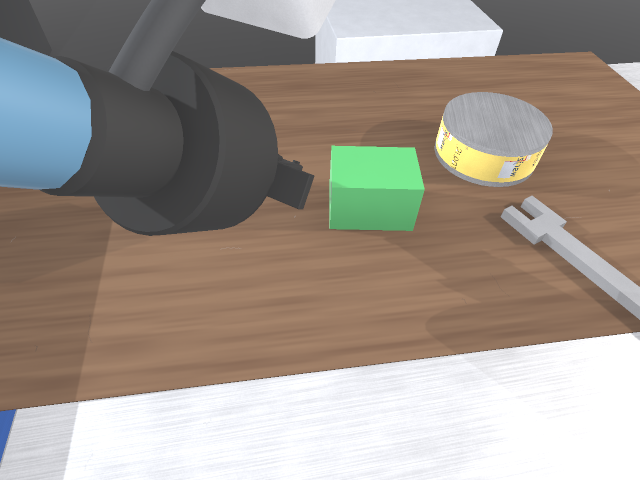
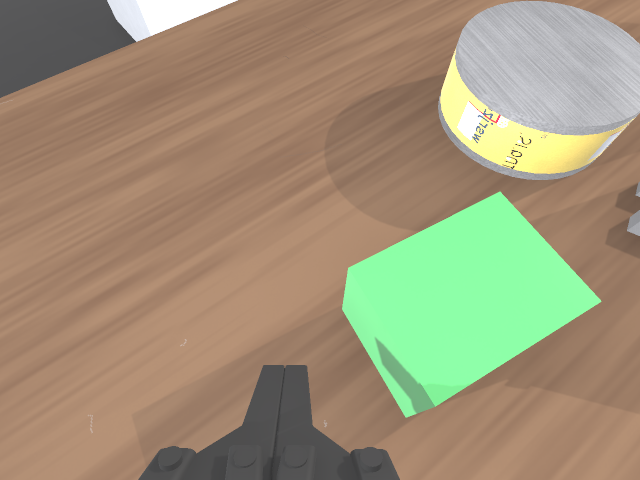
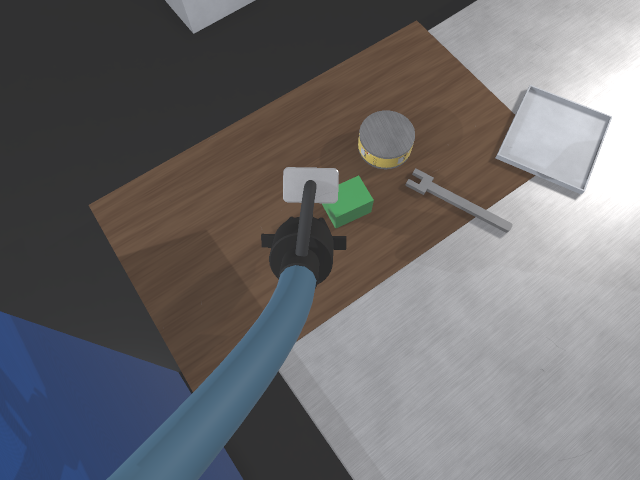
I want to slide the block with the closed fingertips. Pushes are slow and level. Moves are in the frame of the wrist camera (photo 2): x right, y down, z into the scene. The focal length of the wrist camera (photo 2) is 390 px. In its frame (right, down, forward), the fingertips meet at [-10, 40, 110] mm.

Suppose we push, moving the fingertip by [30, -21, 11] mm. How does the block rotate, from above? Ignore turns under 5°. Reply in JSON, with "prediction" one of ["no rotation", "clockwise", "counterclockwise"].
{"prediction": "clockwise"}

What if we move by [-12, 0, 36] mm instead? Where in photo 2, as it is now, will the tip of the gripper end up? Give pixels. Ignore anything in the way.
[261, 347]
